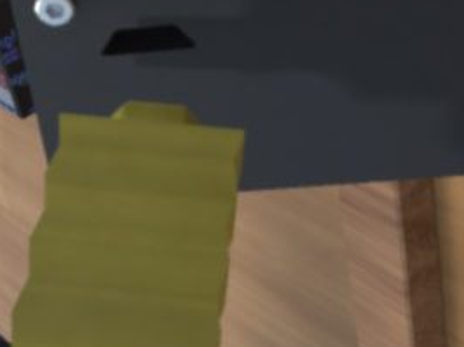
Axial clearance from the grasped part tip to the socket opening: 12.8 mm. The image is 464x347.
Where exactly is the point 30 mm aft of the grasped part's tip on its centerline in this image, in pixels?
x=121, y=308

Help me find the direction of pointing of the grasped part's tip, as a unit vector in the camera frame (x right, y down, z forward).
[0.16, -0.79, 0.59]

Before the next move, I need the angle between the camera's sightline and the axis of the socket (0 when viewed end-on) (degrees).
36°

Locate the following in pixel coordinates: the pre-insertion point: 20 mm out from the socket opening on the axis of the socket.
x=142, y=144

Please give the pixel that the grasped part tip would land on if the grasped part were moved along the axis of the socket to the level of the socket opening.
x=158, y=48

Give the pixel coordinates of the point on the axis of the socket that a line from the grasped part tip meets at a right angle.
x=144, y=104

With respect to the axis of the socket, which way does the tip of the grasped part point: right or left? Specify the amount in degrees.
Right, 6°

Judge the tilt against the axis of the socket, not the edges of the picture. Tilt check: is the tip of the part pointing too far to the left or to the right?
right

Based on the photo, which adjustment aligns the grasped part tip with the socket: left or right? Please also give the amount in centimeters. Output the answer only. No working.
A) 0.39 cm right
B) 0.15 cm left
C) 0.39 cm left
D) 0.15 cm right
B

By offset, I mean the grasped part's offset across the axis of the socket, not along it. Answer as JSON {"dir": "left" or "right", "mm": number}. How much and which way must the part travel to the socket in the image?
{"dir": "left", "mm": 1.5}

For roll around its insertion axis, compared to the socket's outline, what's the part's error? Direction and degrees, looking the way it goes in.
Clockwise 8°

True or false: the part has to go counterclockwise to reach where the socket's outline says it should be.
True.

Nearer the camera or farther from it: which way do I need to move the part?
Nearer the camera.

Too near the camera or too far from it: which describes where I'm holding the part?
Too far from it.

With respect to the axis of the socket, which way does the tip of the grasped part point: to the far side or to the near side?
Near side

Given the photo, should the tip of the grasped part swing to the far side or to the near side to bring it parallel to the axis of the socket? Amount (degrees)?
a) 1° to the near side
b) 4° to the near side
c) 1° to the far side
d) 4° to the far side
d
